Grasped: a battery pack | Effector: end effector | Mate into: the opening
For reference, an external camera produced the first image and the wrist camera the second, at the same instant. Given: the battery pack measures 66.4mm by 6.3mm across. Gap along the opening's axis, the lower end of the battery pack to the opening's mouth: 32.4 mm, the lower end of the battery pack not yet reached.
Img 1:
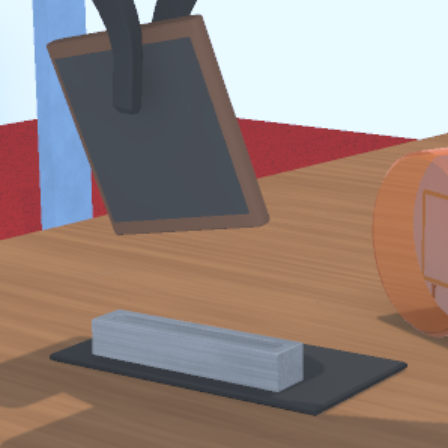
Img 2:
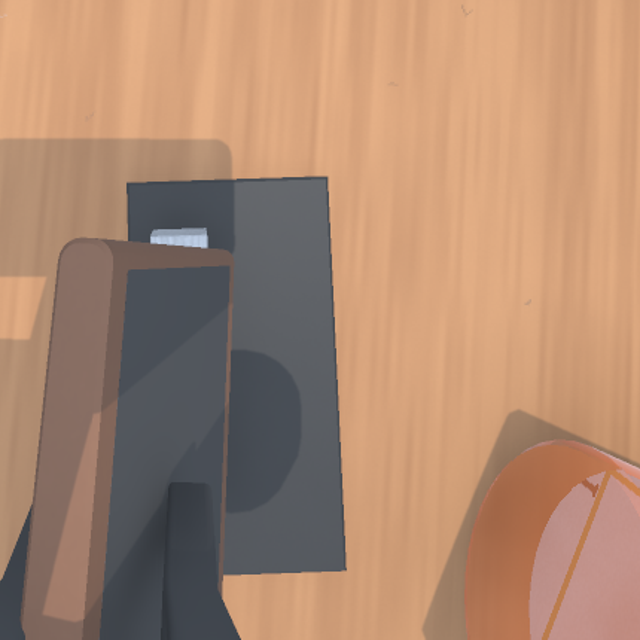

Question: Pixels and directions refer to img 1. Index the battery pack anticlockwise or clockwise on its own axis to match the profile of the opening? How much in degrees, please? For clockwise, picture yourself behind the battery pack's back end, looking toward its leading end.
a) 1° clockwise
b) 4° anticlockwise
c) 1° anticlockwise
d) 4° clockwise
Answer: b
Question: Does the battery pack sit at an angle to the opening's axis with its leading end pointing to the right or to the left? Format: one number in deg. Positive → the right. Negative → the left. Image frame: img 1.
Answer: 18
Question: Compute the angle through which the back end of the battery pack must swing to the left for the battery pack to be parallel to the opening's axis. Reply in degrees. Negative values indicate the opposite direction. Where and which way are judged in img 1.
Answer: -18
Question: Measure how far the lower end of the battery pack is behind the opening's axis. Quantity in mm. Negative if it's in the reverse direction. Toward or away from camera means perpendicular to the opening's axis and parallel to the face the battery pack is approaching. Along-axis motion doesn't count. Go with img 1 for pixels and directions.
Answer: 9
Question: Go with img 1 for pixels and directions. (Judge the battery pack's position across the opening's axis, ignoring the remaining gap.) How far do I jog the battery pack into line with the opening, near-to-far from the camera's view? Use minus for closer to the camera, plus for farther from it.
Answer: -9 mm
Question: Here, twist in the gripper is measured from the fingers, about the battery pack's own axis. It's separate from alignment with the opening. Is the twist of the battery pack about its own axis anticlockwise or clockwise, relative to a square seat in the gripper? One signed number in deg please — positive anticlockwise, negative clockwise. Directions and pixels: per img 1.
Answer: -1
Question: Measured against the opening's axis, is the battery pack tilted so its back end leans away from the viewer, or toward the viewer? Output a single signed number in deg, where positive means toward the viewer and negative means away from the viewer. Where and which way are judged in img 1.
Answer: 5
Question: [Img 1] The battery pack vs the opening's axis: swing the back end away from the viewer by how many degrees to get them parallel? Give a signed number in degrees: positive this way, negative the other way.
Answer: 5
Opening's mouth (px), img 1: (194, 330)
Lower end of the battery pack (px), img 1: (190, 227)
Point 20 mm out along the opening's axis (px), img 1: (193, 271)
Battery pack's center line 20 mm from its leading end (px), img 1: (170, 172)
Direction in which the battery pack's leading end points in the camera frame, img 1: [0.32, 0.89, 0.32]
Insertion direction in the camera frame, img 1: [0.02, 0.97, 0.25]
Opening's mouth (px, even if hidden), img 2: (183, 384)
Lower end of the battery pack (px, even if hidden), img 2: (213, 418)
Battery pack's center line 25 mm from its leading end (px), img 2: (180, 457)
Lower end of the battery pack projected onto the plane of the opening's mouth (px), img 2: (208, 360)
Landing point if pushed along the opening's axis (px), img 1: (191, 322)
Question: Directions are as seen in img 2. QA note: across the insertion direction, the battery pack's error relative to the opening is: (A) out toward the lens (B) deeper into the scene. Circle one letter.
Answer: A
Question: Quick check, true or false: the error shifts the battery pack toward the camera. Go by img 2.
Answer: True
